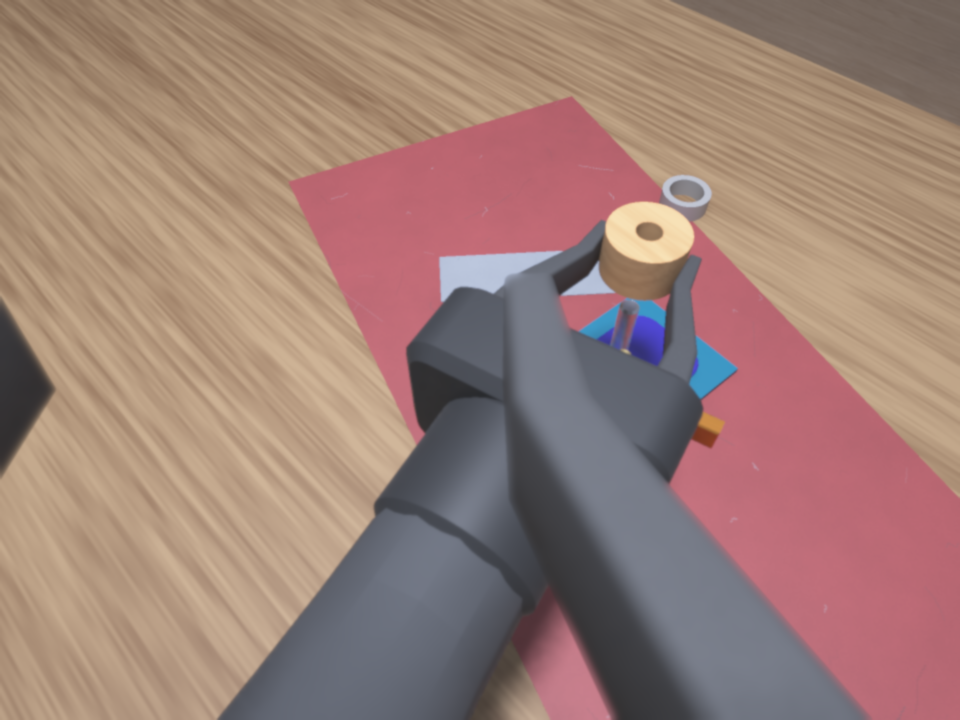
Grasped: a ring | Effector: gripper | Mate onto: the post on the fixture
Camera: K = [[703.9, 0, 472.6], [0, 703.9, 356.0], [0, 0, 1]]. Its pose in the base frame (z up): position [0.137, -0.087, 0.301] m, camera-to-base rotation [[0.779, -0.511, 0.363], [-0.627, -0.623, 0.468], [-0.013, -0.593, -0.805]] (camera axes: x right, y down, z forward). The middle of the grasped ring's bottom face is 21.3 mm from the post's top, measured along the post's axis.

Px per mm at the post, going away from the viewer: 1.7
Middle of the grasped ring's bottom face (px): x=639, y=270
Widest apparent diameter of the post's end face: 15 px
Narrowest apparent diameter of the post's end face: 11 px
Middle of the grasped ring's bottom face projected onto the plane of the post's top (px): x=630, y=304
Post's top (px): x=629, y=305

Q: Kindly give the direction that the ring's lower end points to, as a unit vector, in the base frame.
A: [0.00, 0.00, -1.00]

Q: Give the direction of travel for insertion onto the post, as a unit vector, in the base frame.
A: [0.00, 0.00, -1.00]
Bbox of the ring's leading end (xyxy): [598, 241, 680, 301]

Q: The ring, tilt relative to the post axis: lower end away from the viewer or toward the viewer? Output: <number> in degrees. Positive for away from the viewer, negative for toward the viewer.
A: 0

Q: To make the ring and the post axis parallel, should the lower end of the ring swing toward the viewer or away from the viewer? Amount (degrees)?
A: 0°
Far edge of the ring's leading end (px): x=646, y=242

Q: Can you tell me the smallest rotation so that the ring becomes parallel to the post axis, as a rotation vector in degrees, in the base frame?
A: [0, 0, 0]
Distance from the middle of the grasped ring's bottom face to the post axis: 0.8 mm
